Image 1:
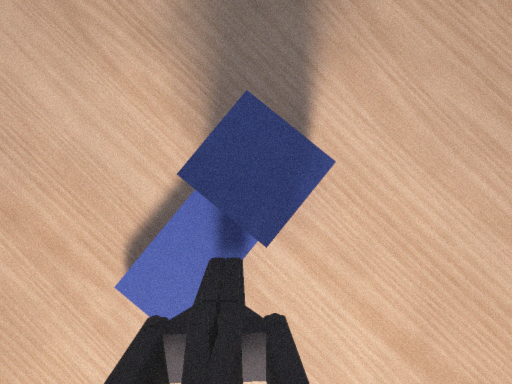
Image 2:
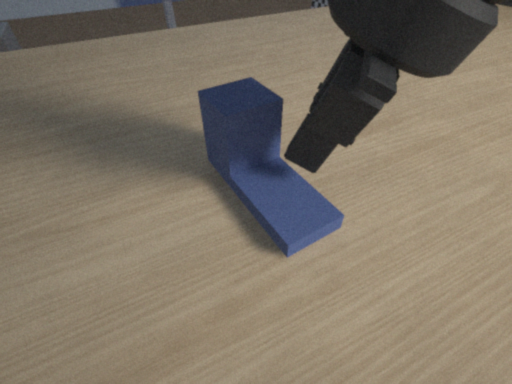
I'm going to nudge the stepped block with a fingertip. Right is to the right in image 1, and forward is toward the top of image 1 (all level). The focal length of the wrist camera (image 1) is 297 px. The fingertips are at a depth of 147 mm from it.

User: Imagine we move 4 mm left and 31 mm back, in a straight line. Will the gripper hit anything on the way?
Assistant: No.

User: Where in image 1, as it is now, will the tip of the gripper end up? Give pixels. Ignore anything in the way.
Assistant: (218, 343)

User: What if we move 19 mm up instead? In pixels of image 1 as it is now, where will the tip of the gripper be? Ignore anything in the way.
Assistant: (222, 290)

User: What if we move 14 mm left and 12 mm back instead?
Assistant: (199, 304)
